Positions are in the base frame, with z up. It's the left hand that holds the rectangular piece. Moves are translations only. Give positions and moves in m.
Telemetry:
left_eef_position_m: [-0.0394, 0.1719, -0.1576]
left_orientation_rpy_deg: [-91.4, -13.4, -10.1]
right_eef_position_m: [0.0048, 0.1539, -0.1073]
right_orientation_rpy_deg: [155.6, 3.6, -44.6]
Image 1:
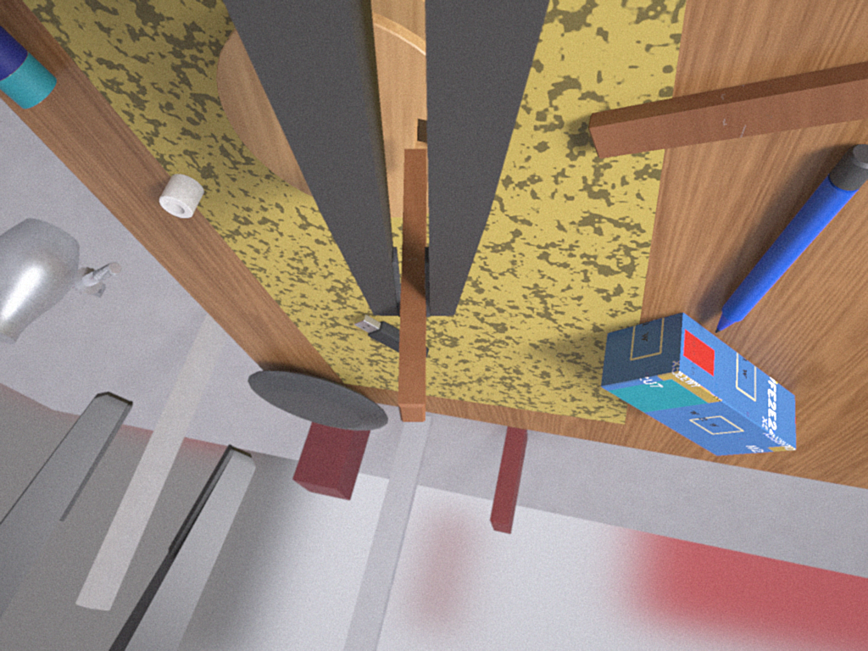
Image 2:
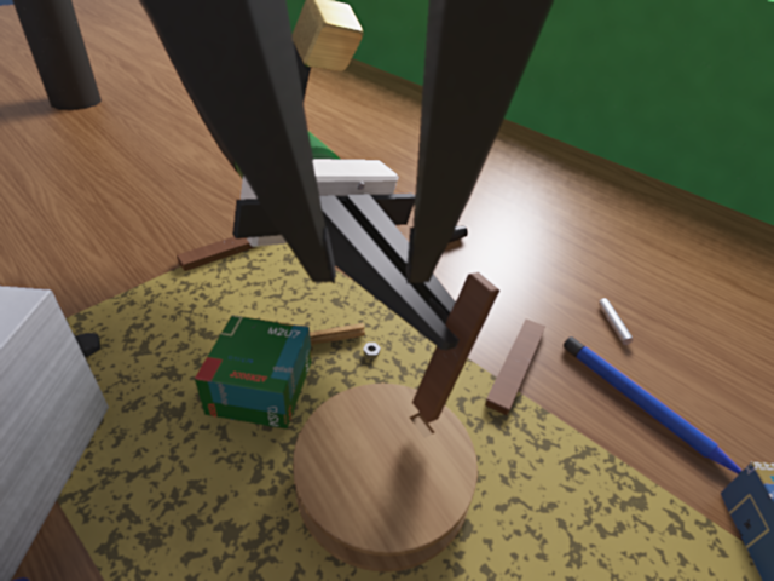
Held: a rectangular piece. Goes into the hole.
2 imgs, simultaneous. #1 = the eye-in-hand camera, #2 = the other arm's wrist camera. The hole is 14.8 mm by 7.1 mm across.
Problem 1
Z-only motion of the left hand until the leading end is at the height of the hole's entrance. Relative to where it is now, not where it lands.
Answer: [0.0000, 0.0000, -0.0115]

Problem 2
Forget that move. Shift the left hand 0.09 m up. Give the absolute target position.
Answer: [-0.0394, 0.1719, -0.0676]

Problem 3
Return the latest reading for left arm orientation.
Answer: [-91.4, -13.4, -10.1]
